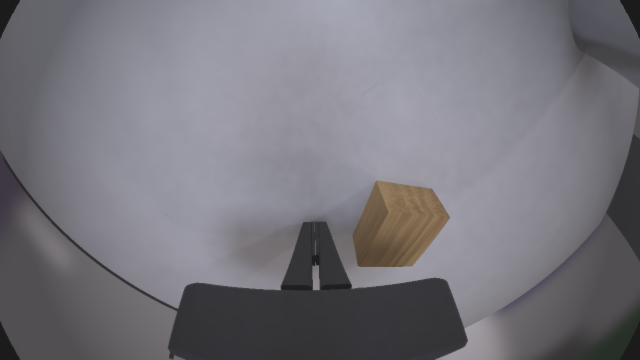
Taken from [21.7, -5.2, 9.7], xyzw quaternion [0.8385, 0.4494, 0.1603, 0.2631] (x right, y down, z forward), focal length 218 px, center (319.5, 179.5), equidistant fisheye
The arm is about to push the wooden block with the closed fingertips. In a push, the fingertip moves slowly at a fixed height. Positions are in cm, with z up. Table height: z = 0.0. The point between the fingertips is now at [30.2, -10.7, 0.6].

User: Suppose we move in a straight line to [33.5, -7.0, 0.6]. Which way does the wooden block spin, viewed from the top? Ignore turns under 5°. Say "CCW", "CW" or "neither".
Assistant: CCW

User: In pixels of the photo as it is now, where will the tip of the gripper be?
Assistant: [388, 231]

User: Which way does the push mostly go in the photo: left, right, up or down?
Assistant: right

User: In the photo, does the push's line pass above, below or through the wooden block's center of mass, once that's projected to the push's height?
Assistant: Below it

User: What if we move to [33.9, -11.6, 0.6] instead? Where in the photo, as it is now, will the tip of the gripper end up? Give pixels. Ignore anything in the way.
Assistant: [333, 258]

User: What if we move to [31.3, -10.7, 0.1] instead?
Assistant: [323, 231]
